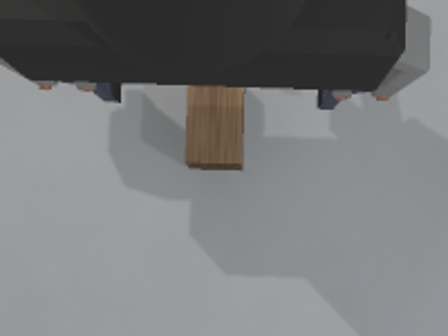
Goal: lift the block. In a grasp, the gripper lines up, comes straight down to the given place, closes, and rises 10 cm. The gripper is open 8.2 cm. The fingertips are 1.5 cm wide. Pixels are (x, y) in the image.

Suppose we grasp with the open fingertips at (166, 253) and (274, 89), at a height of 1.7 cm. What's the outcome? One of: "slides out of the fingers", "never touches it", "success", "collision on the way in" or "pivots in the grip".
slides out of the fingers
